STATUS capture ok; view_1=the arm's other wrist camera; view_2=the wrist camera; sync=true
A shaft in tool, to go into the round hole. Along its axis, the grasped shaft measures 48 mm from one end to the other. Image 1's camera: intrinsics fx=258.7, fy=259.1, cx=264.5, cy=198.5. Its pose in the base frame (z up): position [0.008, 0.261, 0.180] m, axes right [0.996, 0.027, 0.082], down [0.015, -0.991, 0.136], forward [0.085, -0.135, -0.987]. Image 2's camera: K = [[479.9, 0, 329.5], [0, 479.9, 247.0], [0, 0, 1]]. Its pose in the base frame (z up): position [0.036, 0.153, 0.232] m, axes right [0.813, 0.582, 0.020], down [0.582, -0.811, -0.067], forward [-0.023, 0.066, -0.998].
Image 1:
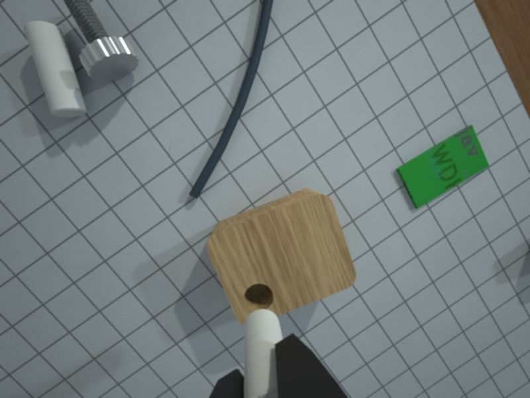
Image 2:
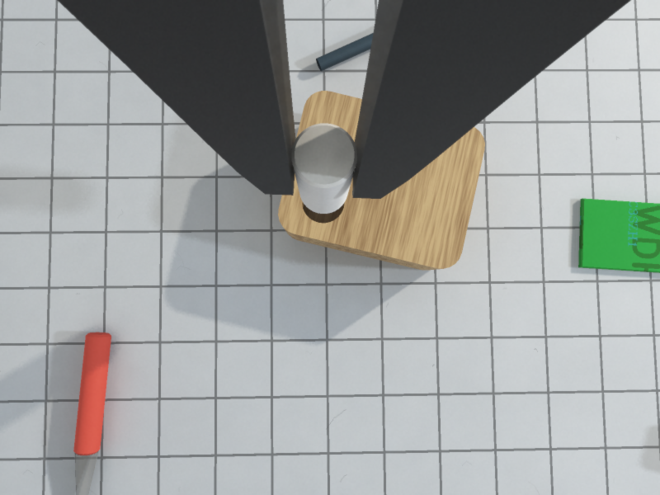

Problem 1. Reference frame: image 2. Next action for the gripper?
It's lined up and straight, so guide it straight in.
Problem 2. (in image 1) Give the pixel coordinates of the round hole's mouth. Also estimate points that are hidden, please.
[258, 297]
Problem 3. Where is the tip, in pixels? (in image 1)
[261, 324]
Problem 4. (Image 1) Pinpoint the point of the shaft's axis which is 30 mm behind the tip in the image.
[266, 371]
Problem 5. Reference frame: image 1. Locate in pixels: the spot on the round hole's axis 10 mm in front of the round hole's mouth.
[259, 306]
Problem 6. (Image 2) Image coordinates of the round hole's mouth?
[323, 201]
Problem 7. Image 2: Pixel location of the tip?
[323, 190]
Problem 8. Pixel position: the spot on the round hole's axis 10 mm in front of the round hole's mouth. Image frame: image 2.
[323, 197]
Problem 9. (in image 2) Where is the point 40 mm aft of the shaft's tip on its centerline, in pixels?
[324, 162]
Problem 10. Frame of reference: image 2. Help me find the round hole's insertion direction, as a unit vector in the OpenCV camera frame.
[-0.02, 0.07, 1.00]
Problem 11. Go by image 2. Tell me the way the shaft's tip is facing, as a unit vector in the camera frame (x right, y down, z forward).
[-0.02, 0.08, 1.00]
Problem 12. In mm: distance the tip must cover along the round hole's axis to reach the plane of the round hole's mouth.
26 mm
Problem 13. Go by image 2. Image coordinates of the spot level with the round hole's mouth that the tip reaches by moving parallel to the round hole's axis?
[323, 201]
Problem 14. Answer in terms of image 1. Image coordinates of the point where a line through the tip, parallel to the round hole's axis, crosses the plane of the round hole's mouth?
[258, 297]
